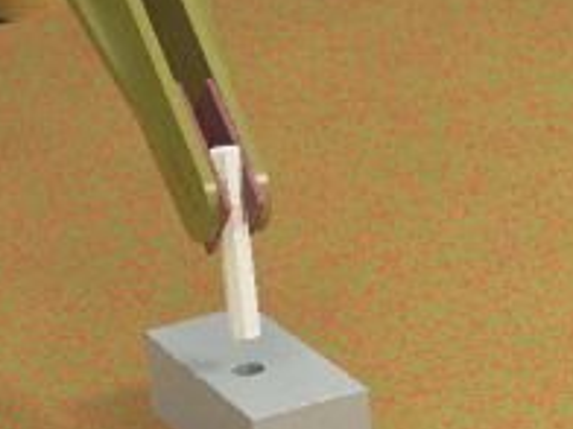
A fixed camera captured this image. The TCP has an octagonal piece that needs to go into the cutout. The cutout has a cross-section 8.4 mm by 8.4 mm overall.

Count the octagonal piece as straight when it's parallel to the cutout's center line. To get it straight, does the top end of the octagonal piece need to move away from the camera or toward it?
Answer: Toward
